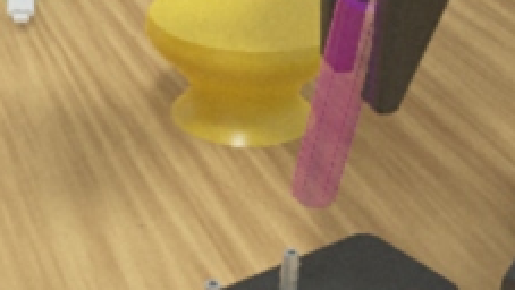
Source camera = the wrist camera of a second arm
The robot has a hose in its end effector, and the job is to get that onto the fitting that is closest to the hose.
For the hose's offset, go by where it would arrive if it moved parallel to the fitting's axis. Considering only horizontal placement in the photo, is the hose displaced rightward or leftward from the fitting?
It's displaced rightward.
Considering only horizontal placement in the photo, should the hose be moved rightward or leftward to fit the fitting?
It should be moved leftward.
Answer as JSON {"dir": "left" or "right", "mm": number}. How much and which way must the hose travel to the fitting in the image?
{"dir": "left", "mm": 3.4}
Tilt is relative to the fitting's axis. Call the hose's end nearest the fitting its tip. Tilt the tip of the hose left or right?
Right
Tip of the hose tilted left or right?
Left
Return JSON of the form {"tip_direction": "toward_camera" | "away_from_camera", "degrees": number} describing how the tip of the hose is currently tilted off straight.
{"tip_direction": "away_from_camera", "degrees": 14.8}
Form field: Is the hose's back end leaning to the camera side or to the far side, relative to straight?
The back end leans 14.8° to the camera side.
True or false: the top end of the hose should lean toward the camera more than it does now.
False
